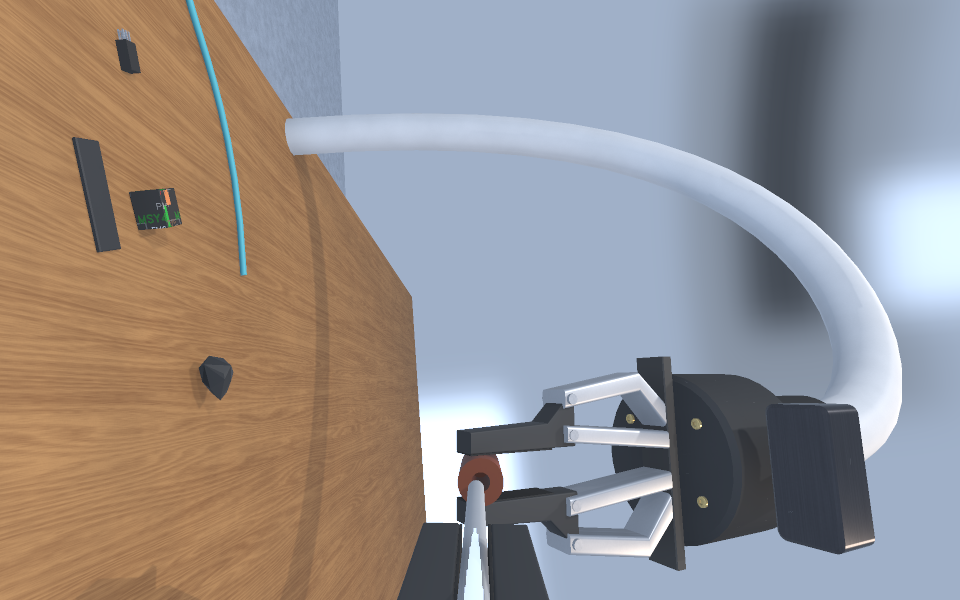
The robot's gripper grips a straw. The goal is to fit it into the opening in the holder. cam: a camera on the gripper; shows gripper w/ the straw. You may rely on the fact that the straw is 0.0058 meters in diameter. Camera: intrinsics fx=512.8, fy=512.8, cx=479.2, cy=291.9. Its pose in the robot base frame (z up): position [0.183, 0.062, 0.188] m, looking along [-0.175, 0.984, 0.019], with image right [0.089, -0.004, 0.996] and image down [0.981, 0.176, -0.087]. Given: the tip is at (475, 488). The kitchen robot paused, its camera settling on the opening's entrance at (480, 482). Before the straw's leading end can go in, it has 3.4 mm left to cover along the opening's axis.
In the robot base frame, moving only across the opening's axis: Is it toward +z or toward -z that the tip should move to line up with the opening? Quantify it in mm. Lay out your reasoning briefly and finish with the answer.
Move to the right ≈ 1.7 mm, along [0.09, 0.00, 1.00]
Move toward the bottom of the picture ≈ -1.6 mm, along [1.00, 0.00, -0.09]
z: 1.7 × 1.0 + -1.6 × -0.09 = 1.8 mm
Final answer: 1.8 mm +z
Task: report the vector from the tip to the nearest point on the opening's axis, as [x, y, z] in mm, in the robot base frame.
[-1.4, 0.0, 1.8]
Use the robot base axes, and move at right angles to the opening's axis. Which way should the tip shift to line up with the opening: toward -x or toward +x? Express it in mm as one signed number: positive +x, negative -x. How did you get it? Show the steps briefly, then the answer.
Move to the right ≈ 1.7 mm, along [0.09, 0.00, 1.00]
Move toward the bottom of the picture ≈ -1.6 mm, along [1.00, 0.00, -0.09]
x: 1.7 × 0.09 + -1.6 × 1.0 = -1.4 mm
Final answer: -1.4
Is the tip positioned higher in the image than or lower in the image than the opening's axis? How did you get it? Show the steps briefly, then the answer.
Tip at (475, 488), opening at (480, 482)
Gap along the axis ≈ 3.4 mm
Pushed straight in, it lands at (476, 486)
Its miss has a component of 4.5 px toward the bottom of the picture
Scale that way ≈ 2.84 px/mm
Offset = 4.5 / 2.84 = 1.6 mm
Final answer: lower
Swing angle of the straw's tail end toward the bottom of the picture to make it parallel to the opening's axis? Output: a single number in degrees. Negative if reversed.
0
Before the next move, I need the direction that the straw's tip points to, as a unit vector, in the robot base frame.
[0.00, 1.00, 0.00]
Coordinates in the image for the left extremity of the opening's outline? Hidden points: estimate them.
(471, 482)
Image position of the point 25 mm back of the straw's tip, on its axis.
(475, 504)
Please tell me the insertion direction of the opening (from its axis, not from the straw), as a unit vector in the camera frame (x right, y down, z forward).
[0.00, 0.18, 0.98]
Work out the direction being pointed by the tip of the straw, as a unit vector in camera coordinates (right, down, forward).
[0.00, 0.18, 0.98]
